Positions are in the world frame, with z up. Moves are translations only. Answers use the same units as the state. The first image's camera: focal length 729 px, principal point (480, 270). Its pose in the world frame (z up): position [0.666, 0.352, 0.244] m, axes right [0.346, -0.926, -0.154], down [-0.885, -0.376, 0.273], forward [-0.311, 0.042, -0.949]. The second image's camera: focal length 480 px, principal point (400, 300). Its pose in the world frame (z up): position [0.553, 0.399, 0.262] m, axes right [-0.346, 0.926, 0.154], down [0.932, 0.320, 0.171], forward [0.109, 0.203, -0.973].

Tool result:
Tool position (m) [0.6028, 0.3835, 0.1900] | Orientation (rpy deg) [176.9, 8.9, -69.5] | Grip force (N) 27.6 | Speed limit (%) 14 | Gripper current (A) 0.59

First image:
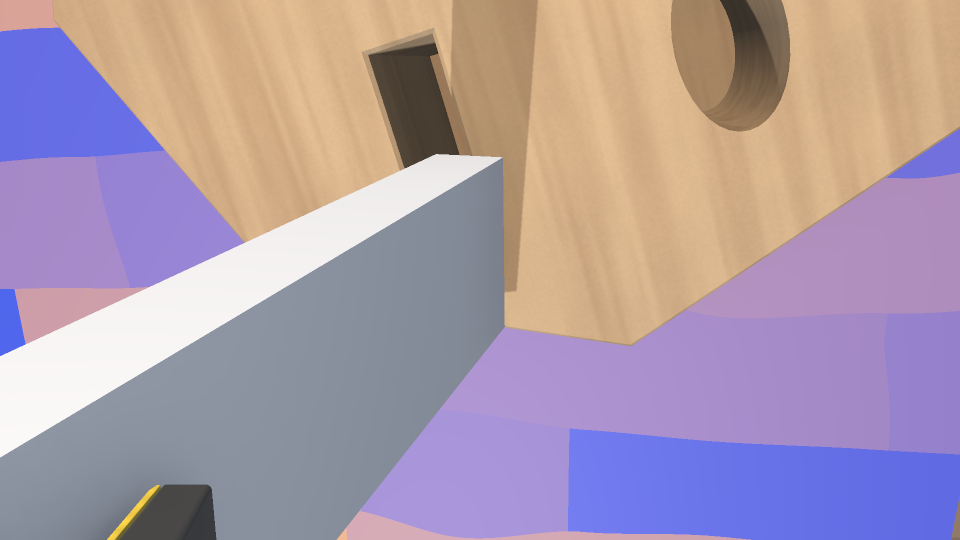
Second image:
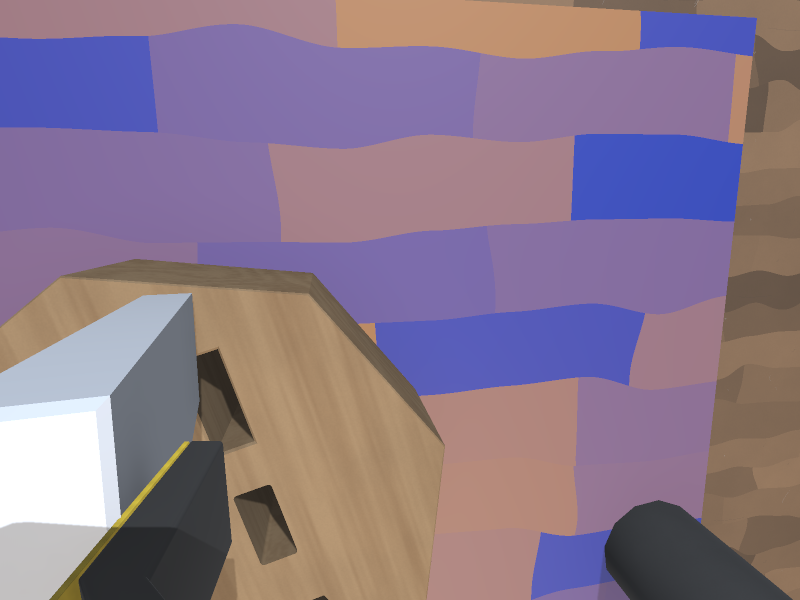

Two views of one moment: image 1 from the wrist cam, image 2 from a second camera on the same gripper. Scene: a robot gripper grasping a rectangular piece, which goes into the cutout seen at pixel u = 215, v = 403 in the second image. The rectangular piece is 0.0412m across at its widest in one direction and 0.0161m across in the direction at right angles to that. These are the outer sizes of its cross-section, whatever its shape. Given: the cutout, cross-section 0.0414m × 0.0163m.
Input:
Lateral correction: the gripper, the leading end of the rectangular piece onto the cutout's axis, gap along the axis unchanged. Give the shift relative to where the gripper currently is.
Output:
[0.0190, 0.0204, 0.0000]
